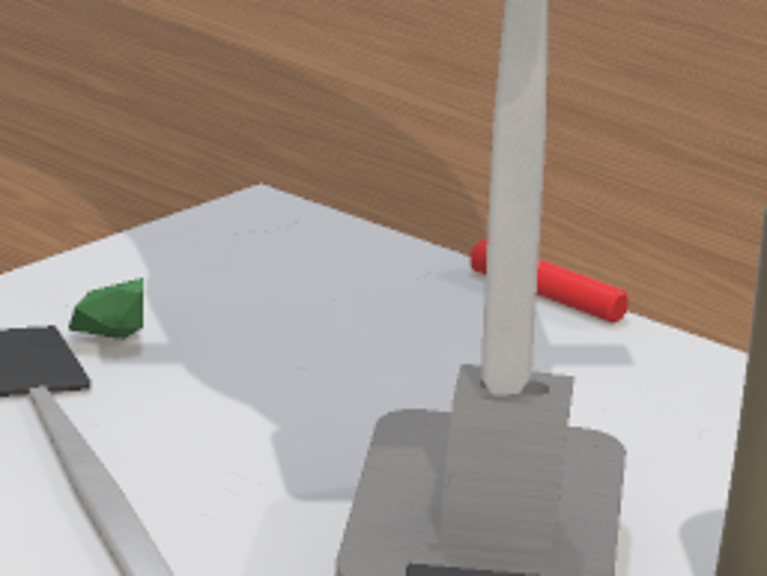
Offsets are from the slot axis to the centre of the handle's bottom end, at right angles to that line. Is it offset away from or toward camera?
Toward
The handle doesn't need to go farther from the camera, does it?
Yes, it does.
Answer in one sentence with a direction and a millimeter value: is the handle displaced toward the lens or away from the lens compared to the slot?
It is displaced 6.8 mm toward the lens.
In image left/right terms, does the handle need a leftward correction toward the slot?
No
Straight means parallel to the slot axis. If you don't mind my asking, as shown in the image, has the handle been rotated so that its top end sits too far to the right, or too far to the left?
Its top end sits 3° too far to the left.
